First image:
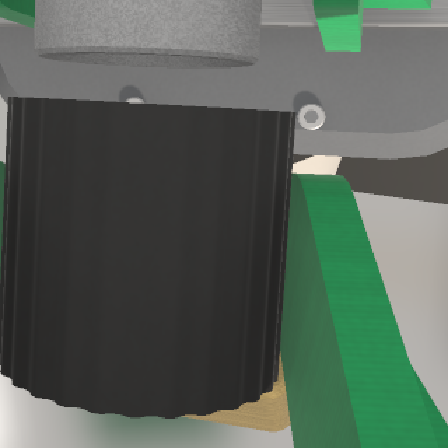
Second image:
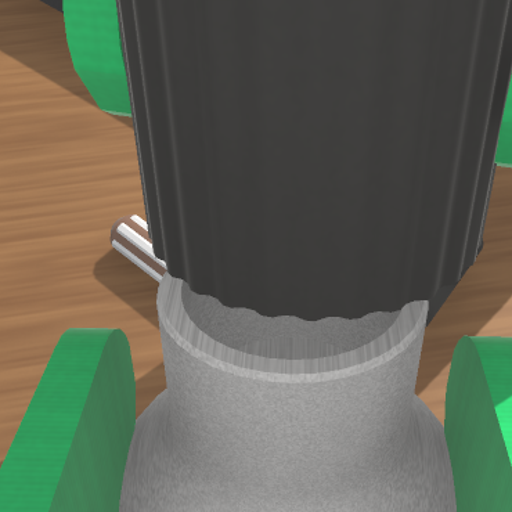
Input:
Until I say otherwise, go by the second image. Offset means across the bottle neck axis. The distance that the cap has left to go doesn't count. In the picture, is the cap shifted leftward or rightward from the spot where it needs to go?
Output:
It's shifted rightward.

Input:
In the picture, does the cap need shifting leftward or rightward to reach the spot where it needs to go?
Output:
It needs shifting leftward.

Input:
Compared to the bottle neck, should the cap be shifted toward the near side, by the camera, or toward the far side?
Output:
Toward the near side, 4.1 mm.
